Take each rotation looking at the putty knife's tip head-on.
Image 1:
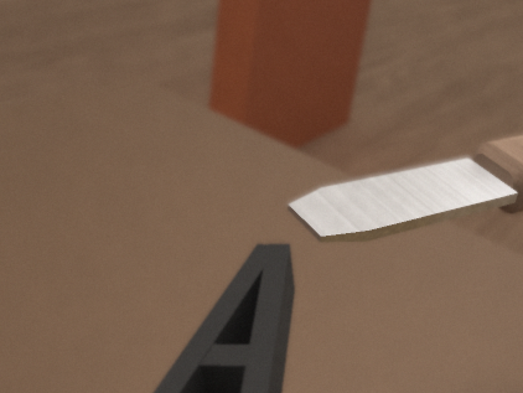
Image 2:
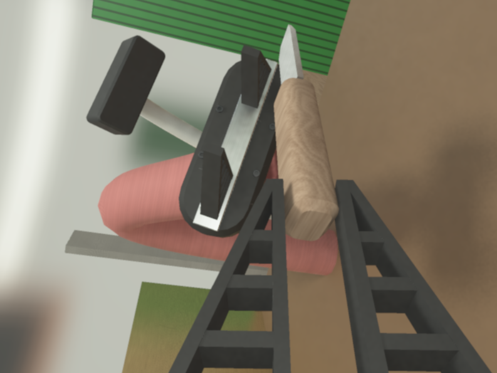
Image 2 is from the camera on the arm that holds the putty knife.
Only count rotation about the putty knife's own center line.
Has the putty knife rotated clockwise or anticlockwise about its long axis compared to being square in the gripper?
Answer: Anticlockwise
